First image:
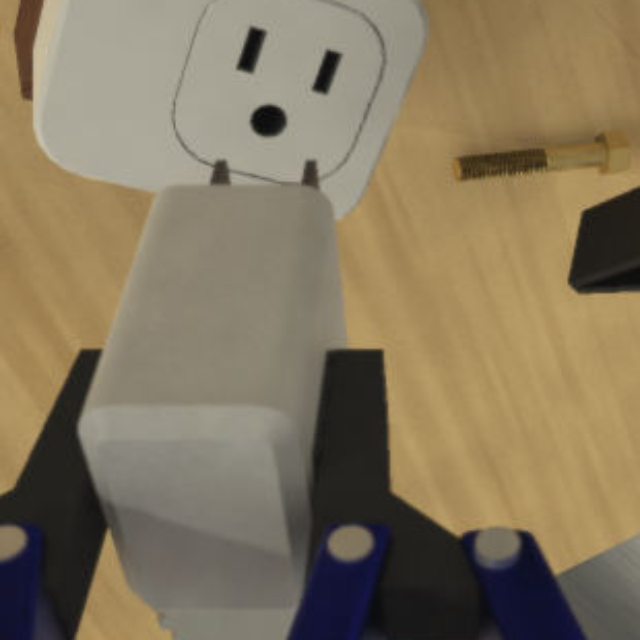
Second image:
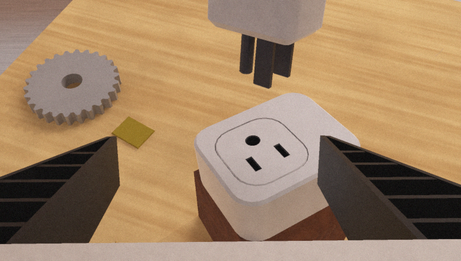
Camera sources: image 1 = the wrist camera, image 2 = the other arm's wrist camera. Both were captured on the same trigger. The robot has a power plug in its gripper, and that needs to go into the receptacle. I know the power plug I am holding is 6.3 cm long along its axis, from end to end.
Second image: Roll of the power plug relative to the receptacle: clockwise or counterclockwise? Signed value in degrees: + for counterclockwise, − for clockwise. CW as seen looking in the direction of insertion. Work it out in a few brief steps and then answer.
Across its tip, its midline runs from (240, 70) to (279, 83)
Matched to the receptacle, that would run from (247, 68) to (272, 85)
So it's rolled about 25° counterclockwise
Answer: +25
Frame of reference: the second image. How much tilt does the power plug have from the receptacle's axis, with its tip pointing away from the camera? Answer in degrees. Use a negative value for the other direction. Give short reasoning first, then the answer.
If it were straight, the power plug would be seen about 54° from end-on
It's seen about 68° from end-on
Its tail end leans 68 - 54 = 14° farther from the camera, so its tip points closer to the camera
Answer: -14
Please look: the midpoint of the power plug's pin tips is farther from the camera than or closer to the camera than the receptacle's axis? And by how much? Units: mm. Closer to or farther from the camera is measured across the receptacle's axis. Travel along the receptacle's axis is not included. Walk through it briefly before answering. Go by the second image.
The second image: tip at (259, 76), receptacle at (260, 149)
The first image: tip at (273, 207), receptacle at (279, 89)
Let g be the gap along the axis, d the offset away from the second image's camera, and s the offset to the right in the second image
s ≈ 1.1 mm
In the second image it looks 25.4 mm out along the axis: 0.7 g + 0.71 d = 25.4
In the first image it looks -5.7 mm across the axis (right is positive): -0.89 d - 0.45 s = -5.7
Solving: g = 30.4 mm, d = 5.8 mm
Answer: 5.8 mm farther
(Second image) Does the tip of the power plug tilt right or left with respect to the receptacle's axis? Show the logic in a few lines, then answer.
Tip at (259, 76)
20 mm back along its center line: (264, 19)
If it were straight, that would be at (256, 25)
The difference has a component of 8.1 px right
At about 3.1 px/mm, that's 8.1 / 3.1 = 2.6 mm
Its tail end leans asin(2.6 / 20) = 7° that way, so its tip points left
Answer: Left
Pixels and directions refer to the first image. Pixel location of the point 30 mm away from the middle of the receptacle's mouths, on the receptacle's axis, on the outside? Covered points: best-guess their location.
(308, 186)
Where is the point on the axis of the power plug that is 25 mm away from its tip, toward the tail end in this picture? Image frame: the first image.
(250, 315)
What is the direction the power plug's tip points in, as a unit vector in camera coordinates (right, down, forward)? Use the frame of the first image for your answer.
[0.00, -0.70, 0.71]
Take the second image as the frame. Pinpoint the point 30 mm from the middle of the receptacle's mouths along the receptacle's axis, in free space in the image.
(257, 87)
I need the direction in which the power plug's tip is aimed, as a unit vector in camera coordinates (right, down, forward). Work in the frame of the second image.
[-0.05, 0.86, 0.51]
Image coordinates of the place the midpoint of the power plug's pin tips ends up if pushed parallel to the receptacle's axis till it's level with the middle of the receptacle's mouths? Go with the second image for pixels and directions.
(262, 138)
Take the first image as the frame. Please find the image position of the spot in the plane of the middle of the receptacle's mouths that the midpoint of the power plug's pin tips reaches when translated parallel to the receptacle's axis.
(248, 107)
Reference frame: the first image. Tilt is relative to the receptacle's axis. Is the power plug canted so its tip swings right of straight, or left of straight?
Right
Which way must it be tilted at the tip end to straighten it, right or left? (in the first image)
left
